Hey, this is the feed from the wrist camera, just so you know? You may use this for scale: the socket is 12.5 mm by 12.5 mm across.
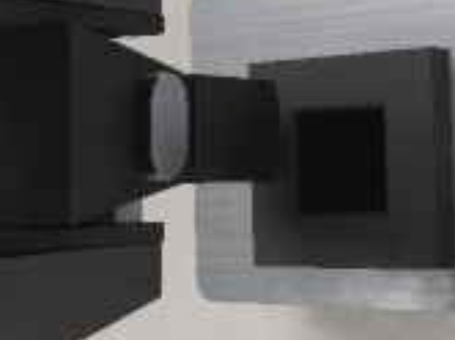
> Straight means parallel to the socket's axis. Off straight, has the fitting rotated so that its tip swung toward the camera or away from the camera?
Away from the camera
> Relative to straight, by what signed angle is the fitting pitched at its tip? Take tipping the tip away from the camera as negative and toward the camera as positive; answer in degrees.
-3.1°
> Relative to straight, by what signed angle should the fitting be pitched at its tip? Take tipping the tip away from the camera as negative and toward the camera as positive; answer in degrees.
+3.1°
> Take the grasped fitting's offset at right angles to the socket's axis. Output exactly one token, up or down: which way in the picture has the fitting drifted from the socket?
up
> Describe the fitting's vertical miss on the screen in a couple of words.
Too far up
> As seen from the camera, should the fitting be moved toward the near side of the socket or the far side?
near
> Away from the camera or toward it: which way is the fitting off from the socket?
away
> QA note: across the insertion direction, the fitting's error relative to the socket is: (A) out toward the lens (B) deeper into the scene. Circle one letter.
B
